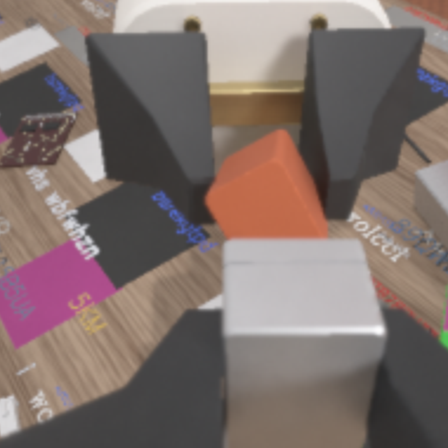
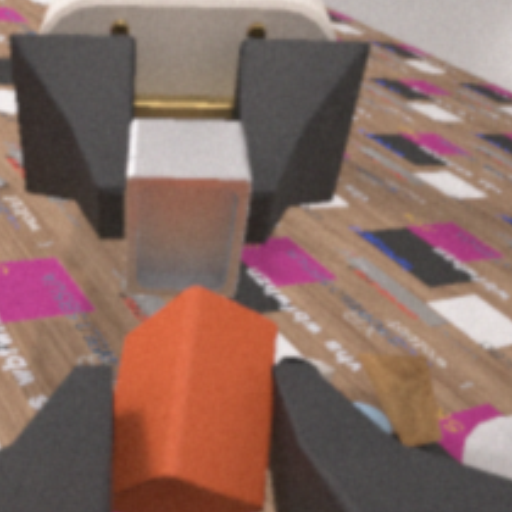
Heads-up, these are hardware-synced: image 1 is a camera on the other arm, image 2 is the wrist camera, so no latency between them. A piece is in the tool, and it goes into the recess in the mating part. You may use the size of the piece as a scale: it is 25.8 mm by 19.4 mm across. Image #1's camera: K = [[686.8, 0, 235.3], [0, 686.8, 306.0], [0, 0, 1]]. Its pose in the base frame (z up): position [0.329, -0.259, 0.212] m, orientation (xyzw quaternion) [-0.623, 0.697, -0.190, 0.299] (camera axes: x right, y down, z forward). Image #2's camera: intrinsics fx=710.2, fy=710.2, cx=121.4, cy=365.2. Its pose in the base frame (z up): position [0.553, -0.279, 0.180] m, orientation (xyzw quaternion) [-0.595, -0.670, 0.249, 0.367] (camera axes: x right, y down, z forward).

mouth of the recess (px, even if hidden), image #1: (288, 304)
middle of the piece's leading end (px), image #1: (267, 226)
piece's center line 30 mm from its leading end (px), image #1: (274, 190)
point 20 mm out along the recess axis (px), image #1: (280, 243)
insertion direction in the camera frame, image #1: [0.02, 0.66, -0.75]
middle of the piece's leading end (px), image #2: (198, 332)
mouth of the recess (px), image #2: (184, 241)
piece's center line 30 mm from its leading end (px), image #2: (177, 482)
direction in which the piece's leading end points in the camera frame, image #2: [0.16, -0.87, 0.46]
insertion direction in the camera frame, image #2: [0.05, -0.71, 0.70]
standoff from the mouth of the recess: 27.5 mm
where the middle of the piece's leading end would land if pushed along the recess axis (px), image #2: (195, 245)
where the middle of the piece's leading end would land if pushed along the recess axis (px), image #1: (275, 308)
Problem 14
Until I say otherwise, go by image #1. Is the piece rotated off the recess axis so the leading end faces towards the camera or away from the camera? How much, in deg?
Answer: towards, 17 degrees
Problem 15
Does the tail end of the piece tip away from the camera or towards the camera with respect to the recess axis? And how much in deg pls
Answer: away, 17 degrees
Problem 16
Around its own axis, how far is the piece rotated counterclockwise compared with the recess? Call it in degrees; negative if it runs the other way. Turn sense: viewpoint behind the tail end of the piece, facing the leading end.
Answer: -31
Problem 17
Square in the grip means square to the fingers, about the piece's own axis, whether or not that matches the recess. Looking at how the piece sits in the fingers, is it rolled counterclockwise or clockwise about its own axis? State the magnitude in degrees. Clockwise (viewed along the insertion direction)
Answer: clockwise, 29 degrees
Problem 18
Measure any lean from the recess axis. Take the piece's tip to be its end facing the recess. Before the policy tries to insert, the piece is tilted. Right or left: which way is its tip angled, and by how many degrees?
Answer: Left, 5 degrees
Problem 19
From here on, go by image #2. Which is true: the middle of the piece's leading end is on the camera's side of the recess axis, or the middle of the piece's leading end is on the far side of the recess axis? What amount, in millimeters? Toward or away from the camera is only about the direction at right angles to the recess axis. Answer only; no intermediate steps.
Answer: far side, 1.1 mm
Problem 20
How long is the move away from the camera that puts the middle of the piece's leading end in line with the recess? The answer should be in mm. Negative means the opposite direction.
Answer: -1.1
